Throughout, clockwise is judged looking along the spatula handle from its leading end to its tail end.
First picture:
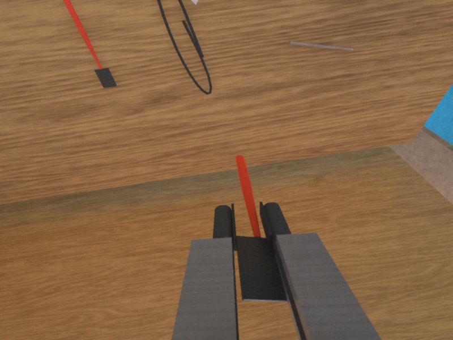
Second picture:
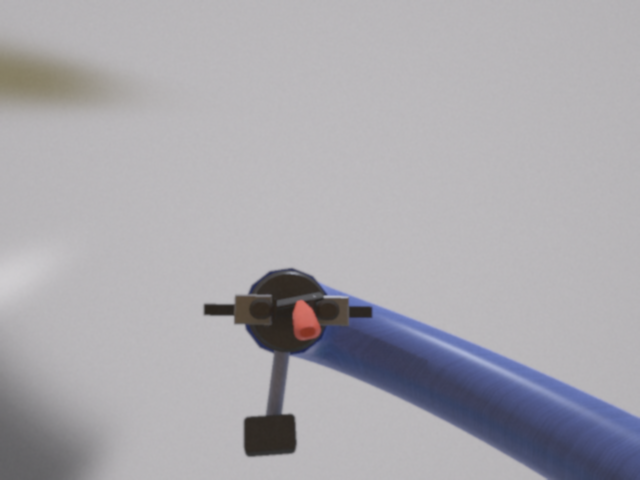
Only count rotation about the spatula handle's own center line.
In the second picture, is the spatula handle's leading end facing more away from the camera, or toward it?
toward
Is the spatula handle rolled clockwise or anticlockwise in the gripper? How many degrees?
anticlockwise, 12.2°
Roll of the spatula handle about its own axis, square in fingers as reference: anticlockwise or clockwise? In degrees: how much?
anticlockwise, 12.2°
